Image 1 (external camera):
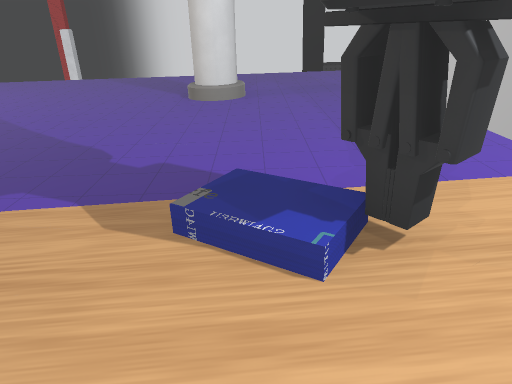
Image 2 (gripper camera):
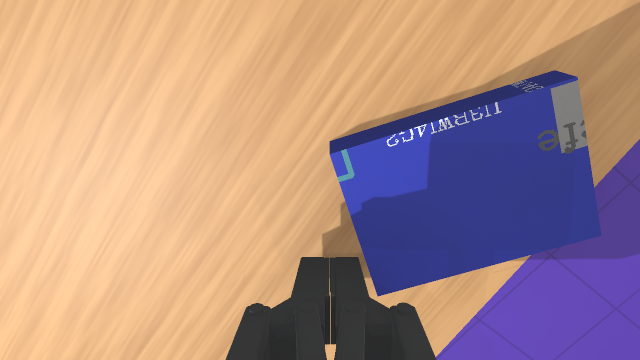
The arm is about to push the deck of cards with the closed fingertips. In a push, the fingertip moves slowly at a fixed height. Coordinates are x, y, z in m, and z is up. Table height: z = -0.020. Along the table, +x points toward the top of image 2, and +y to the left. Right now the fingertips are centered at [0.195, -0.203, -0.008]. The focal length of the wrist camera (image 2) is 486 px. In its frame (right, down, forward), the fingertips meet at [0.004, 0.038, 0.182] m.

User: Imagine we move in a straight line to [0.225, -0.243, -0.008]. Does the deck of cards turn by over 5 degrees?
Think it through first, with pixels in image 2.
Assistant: The push goes from [329, 280] to [441, 206].
In image 2, it goes mostly right.
The center of mass is at [462, 187]. Projected to the push's height, it's at [465, 191].
The push's line passes through the center of mass.
Pushing right, through the center of mass, slides it with almost no turn.
Answer: No.

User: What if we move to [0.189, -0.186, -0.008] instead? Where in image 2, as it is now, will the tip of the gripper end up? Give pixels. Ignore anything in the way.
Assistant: [283, 293]

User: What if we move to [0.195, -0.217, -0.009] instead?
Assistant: [366, 278]
